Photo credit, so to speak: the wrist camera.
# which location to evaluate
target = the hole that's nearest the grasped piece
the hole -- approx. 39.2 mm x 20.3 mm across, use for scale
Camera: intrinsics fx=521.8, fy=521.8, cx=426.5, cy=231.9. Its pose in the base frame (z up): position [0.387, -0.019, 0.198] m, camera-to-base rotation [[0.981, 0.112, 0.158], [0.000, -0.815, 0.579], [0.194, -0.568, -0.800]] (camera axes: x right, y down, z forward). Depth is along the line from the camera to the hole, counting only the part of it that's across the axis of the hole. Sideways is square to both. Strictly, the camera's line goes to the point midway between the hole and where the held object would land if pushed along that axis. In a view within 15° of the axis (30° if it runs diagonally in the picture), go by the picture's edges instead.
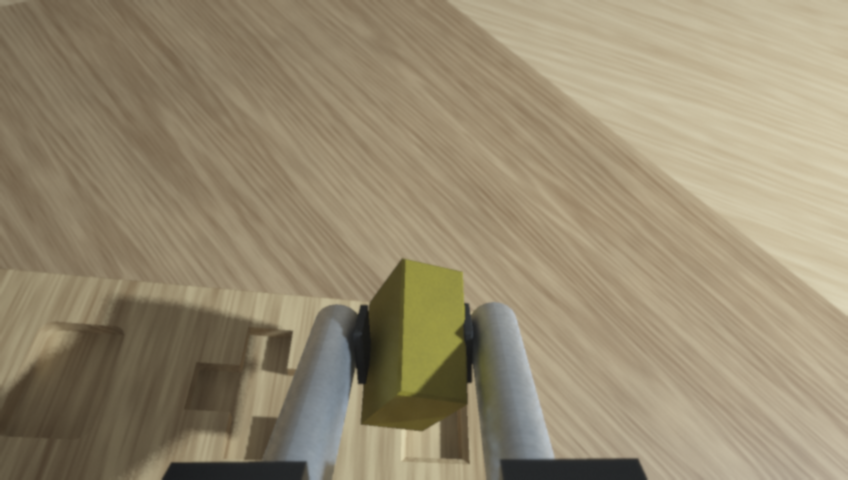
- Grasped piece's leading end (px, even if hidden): (393, 364)
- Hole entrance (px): (435, 400)
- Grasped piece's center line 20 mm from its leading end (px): (418, 340)
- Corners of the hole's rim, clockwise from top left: (409, 348), (460, 352), (464, 458), (406, 455)
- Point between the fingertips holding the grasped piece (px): (415, 327)
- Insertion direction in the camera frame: [-0.19, 0.57, 0.80]
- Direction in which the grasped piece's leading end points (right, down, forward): [-0.39, 0.52, 0.76]
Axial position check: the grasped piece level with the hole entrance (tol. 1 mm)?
No
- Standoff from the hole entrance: 37.7 mm
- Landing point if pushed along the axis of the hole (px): (378, 403)
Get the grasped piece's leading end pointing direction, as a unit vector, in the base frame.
[-0.20, 0.02, -0.98]
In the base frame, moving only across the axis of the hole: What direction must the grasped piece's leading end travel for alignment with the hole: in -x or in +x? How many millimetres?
20.8 mm +x
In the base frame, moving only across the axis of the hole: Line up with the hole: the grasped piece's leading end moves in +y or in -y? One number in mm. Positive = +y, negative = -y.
2.2
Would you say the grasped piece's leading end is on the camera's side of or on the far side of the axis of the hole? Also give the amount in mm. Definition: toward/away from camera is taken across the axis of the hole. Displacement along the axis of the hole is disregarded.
11.3 mm to the camera's side
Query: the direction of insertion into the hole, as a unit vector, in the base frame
[0.00, 0.00, -1.00]
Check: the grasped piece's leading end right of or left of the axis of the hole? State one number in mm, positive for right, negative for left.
-17.6
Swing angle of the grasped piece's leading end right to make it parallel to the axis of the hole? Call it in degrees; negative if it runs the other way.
11
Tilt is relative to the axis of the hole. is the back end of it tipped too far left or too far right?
right
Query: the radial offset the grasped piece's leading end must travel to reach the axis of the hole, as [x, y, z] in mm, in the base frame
[20.8, 2.2, 0.0]
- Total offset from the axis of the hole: 20.9 mm
